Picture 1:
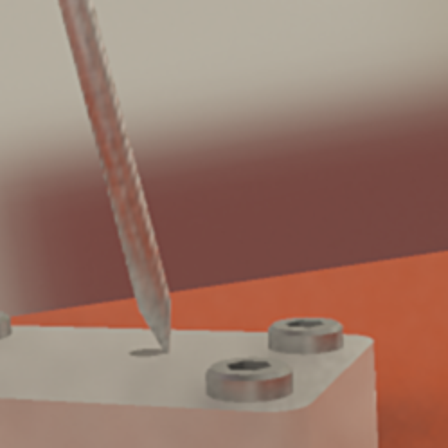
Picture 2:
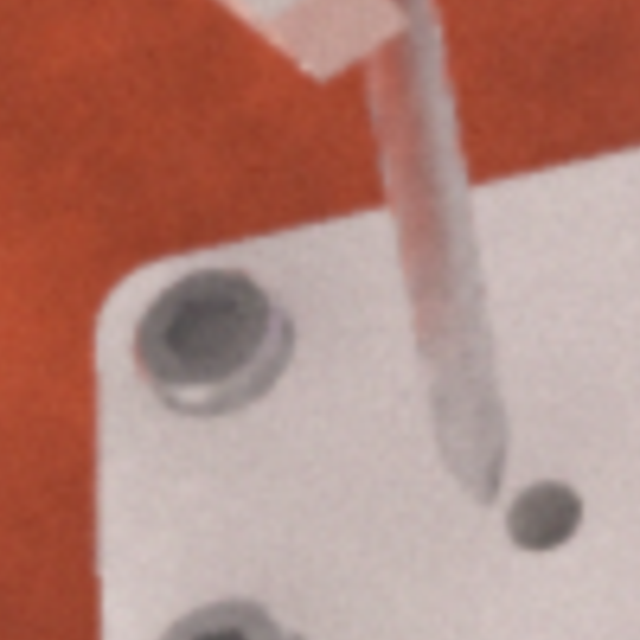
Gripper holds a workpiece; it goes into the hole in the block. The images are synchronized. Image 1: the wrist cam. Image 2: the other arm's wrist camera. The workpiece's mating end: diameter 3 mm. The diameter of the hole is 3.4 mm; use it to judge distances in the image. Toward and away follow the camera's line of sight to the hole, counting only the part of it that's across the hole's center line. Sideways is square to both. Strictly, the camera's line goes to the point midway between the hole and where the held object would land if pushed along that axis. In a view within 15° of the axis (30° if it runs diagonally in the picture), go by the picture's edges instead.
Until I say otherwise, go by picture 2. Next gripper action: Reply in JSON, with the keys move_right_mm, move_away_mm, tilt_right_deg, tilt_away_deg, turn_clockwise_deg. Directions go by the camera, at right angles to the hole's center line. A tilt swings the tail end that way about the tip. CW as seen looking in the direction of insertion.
{"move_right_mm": 1.9, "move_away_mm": -1.7, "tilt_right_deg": -11, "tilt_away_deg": 0, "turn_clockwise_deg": 0}
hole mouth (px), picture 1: (147,352)
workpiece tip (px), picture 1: (167,353)
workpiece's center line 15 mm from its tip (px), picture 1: (125,190)
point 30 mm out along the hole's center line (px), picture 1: (128,19)
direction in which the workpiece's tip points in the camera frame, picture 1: [0.25, 0.97, 0.05]
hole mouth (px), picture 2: (544,516)
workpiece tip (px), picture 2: (486,508)
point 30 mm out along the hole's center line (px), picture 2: (316,133)
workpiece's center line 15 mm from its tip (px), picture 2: (447,296)
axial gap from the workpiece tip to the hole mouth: 0 mm
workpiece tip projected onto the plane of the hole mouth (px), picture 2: (487,510)
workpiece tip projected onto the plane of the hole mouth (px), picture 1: (167,355)
